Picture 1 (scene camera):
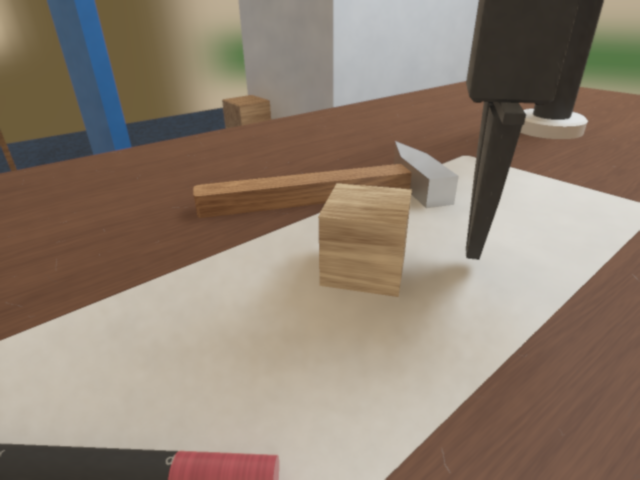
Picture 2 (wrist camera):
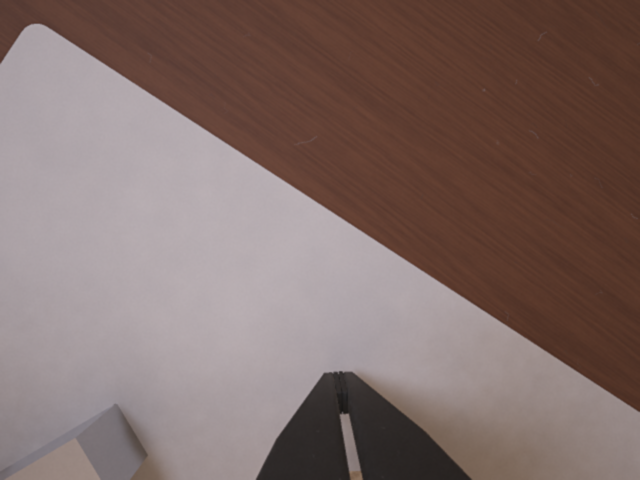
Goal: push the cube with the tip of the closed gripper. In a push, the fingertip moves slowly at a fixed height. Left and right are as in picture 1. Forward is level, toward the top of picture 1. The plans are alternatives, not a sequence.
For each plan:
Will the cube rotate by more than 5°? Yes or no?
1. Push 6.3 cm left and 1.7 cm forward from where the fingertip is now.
Yes
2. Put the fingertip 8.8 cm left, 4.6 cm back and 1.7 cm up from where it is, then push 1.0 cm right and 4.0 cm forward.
No
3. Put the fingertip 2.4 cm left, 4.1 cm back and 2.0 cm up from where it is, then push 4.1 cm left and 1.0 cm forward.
Yes
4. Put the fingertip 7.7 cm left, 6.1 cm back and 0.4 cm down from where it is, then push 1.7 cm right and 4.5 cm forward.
Yes
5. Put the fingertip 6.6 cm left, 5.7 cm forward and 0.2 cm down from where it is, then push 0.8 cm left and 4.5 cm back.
No
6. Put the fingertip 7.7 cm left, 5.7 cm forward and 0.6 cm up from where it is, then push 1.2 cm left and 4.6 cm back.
Yes
